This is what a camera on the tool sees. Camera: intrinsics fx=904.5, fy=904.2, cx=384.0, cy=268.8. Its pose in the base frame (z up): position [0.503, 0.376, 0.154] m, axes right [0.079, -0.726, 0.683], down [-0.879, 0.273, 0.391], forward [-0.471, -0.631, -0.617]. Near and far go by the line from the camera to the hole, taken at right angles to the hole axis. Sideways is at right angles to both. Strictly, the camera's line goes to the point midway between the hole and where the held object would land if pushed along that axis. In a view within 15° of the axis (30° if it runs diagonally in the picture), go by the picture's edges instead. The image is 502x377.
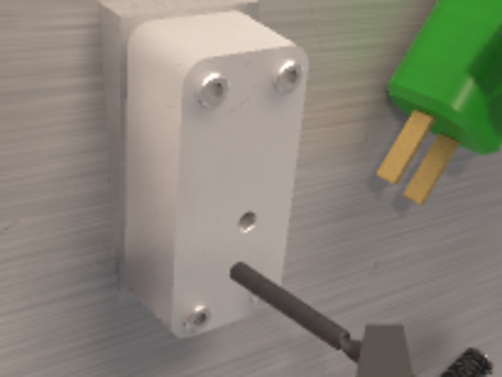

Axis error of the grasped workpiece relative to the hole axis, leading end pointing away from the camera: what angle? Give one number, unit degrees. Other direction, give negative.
-5
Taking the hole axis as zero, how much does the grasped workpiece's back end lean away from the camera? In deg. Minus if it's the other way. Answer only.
5
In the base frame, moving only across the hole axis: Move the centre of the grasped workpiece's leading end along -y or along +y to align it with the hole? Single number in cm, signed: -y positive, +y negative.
1.0
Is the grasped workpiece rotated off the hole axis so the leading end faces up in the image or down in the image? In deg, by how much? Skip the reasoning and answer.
6° down
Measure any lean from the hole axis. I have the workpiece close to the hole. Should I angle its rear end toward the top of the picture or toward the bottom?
Bottom
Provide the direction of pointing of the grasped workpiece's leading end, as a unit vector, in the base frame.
[0.12, 0.13, -0.98]
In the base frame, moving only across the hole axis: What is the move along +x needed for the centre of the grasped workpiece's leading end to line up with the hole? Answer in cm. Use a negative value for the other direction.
0.2
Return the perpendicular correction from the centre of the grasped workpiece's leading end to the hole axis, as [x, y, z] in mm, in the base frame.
[1.6, -10.3, 0.2]
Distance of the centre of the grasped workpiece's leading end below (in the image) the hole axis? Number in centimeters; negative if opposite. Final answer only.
0.9
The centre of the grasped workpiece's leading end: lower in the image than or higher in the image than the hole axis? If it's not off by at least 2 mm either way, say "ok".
lower
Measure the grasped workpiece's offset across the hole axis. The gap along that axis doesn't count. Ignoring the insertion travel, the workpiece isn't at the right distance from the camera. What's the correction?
Move it farther from the camera.
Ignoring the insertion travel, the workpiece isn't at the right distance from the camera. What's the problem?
It's too close to the camera.
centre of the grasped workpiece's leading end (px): (235, 269)
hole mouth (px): (247, 221)
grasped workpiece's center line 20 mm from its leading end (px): (312, 321)
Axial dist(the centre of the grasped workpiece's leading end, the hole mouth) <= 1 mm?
no
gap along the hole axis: 1.1 cm
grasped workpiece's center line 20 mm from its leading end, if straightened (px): (301, 326)
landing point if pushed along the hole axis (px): (203, 241)
